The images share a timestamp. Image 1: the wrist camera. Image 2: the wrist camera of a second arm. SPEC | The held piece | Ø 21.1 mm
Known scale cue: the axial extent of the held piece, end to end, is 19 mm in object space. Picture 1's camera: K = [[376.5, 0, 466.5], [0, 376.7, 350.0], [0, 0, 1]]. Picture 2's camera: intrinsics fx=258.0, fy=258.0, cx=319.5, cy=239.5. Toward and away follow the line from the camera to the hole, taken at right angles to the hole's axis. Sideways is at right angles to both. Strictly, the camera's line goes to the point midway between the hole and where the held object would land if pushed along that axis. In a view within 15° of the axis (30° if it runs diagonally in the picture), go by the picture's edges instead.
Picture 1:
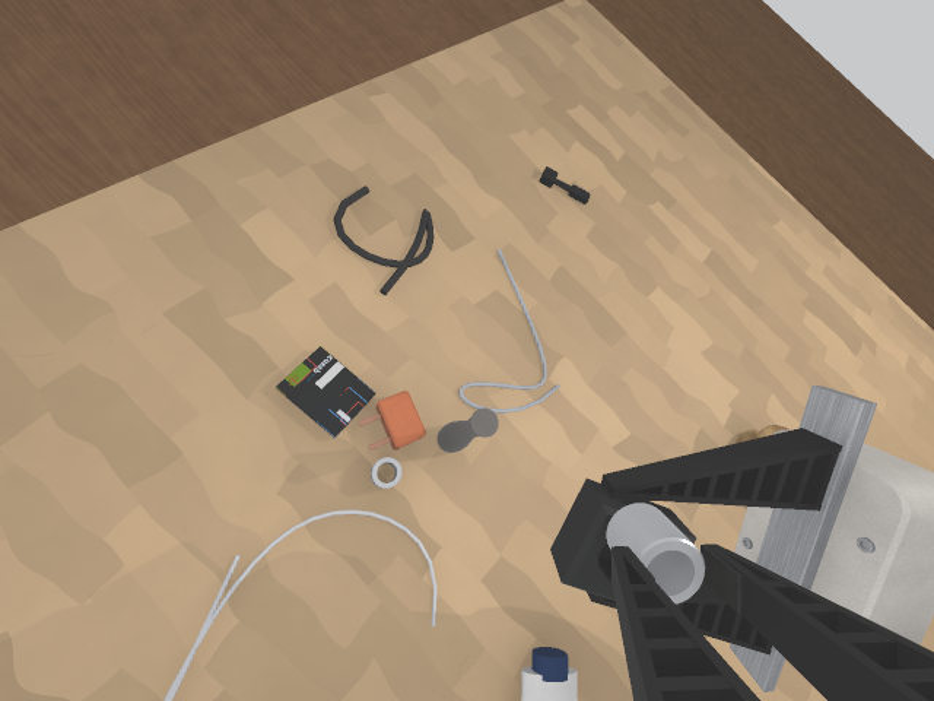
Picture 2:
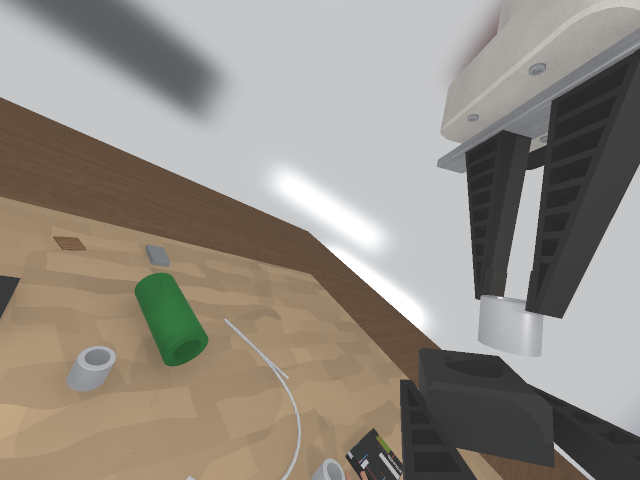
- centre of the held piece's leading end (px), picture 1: [637, 532]
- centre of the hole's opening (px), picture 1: [627, 559]
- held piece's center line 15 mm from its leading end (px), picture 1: [662, 563]
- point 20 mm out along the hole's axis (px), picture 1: [656, 608]
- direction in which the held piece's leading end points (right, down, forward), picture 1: [-0.04, -0.12, 0.99]
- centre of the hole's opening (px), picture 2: [472, 365]
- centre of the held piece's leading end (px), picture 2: [507, 346]
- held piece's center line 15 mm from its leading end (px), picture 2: [509, 309]
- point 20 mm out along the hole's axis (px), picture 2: [471, 314]
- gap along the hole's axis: 7 mm
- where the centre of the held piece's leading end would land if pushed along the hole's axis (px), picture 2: [508, 363]
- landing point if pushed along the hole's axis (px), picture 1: [628, 519]
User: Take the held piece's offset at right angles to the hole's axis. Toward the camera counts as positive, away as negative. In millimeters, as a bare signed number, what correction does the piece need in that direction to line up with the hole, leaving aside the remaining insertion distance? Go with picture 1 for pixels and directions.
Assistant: -14
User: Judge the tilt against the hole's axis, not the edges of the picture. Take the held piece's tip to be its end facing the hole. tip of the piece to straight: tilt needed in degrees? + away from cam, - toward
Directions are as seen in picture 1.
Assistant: -4°
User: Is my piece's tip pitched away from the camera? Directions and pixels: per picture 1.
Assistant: Yes.
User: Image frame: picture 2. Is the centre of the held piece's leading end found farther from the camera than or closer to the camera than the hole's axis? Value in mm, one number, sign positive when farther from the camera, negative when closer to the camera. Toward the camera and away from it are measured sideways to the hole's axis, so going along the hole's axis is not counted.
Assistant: 11
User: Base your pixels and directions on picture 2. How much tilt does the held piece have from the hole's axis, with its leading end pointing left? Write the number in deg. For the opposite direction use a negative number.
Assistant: 4
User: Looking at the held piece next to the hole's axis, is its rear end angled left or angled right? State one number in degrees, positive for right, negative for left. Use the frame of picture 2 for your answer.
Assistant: 4
